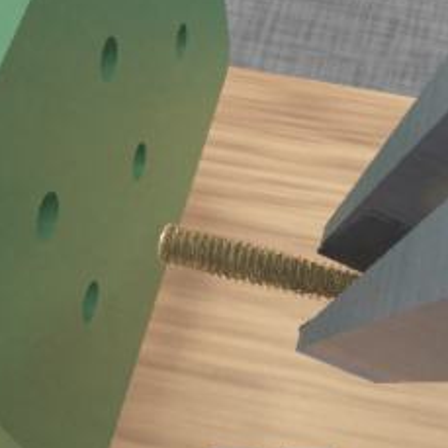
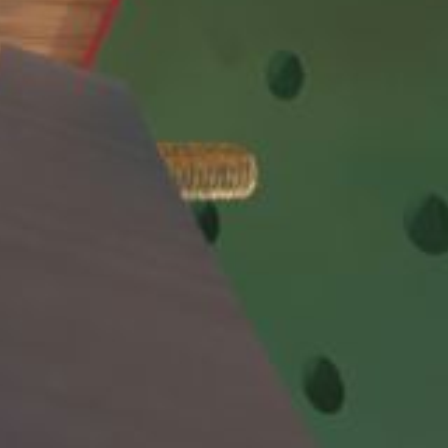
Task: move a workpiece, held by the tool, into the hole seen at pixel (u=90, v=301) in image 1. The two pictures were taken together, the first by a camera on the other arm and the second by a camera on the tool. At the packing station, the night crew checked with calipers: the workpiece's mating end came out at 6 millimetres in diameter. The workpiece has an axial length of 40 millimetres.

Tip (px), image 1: (163,242)
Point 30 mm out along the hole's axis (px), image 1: (292,340)
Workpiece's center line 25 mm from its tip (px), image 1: (336,284)
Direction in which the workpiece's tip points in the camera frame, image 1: [-0.97, -0.23, 0.06]
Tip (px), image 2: (240,171)
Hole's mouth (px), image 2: (284,75)
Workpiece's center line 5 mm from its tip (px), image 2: (208,171)
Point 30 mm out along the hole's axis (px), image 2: (90,73)
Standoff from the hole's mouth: 9.9 mm
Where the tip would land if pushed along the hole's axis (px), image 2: (298,167)
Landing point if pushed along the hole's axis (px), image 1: (95,229)
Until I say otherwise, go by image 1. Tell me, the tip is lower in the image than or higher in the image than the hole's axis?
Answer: Higher
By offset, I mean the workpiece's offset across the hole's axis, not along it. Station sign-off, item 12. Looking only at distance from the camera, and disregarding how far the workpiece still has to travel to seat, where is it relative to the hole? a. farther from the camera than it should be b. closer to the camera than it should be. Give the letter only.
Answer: b
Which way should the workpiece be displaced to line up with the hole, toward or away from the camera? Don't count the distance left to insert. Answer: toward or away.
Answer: away
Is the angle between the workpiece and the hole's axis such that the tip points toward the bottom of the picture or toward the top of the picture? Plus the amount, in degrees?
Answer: Up, 3 deg
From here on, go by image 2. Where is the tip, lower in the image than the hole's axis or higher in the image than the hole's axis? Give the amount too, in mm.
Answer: Lower, 11.1 mm
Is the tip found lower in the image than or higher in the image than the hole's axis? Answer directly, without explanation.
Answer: Lower
